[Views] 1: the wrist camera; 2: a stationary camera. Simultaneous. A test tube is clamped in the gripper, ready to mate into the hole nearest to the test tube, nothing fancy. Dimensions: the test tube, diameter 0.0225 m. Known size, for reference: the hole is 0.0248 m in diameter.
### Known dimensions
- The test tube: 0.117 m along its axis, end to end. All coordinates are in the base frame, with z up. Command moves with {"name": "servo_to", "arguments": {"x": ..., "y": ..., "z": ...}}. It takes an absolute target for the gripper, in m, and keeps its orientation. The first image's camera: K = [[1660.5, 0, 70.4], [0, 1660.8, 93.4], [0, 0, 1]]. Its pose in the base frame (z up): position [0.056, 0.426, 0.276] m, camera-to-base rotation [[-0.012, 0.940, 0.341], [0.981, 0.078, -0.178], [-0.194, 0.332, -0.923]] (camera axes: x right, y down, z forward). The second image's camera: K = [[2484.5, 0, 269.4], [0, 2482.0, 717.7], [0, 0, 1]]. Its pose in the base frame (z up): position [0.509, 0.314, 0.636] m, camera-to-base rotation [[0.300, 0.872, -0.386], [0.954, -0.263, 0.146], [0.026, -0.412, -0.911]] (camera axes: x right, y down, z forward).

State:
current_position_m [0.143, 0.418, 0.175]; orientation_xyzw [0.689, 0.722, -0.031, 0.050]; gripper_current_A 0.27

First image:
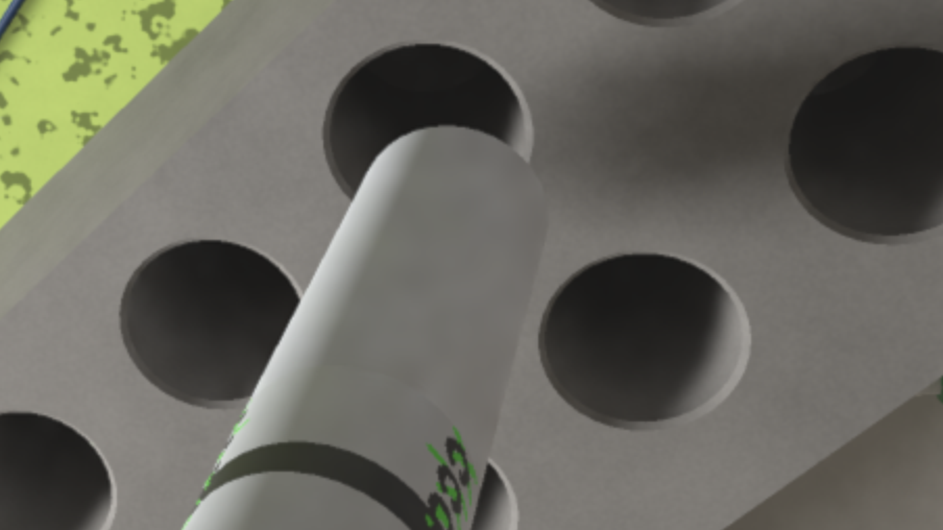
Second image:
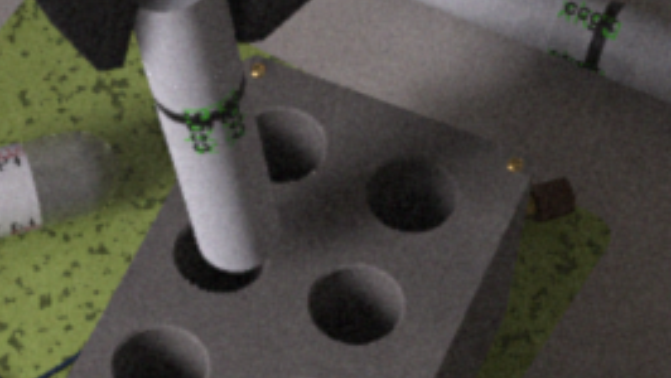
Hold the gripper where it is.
{"name": "servo_to", "arguments": {"x": 0.143, "y": 0.418, "z": 0.175}}
